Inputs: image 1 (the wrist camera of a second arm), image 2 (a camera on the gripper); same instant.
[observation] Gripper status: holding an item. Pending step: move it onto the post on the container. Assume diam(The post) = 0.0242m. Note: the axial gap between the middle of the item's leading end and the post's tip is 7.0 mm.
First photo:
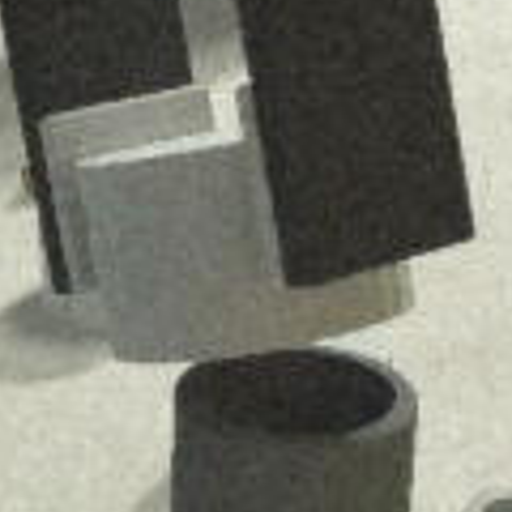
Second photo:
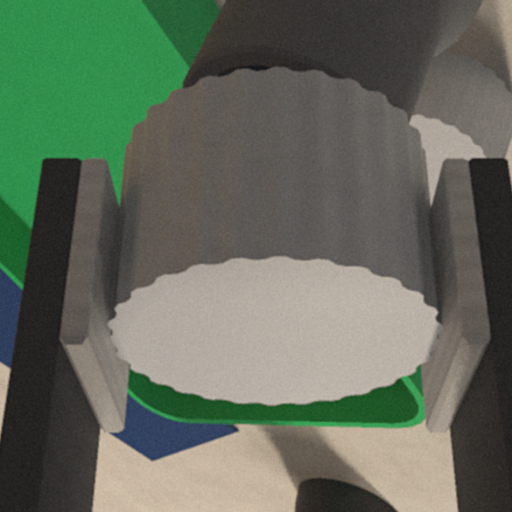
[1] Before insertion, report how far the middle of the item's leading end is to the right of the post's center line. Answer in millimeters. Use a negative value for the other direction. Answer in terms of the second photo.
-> 0.6

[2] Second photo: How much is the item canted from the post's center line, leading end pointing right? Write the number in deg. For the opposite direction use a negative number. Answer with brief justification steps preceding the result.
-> Leading end at x=275, y=170
10 mm back along its center line: x=275, y=256
If it were straight, that would be at x=239, y=250
The difference has a component of 34.5 px right
At about 10.55 px/mm, that's 34.5 / 10.55 = 3.3 mm
Its tail end leans asin(3.3 / 10) = 19° that way, so its leading end points left
Final answer: -19

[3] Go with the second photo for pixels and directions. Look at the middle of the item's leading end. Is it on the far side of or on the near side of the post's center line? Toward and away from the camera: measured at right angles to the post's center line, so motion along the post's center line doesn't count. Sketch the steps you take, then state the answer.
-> The second photo: leading end at x=275, y=170, post at x=284, y=134
The first photo: leading end at x=264, y=328, post at x=295, y=390
Let g be the gap along the axis, d the offset away from the second photo's camera, and s the offset to the right in the second photo
s ≈ 0.6 mm
In the second photo it looks 3.6 mm out along the axis: 0.8 g + 0.6 d = 3.6
In the first photo it looks -3.3 mm across the axis (right is positive): 0.88 d - 0.48 s = -3.3
Solving: g = 7.1 mm, d = -3.4 mm
Final answer: Near side
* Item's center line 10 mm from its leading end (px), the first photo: x=245, y=227
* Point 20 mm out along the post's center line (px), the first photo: x=304, y=200
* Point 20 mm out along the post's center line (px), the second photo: x=216, y=288
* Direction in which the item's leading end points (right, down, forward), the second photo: [0.00, -0.87, 0.49]
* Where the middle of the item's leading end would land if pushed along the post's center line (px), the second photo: x=297, y=118
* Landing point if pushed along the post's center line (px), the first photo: x=261, y=393

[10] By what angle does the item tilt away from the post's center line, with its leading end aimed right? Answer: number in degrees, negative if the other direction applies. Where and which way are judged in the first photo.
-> 13

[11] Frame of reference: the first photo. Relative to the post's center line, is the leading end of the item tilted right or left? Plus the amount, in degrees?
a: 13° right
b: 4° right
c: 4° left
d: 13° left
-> a
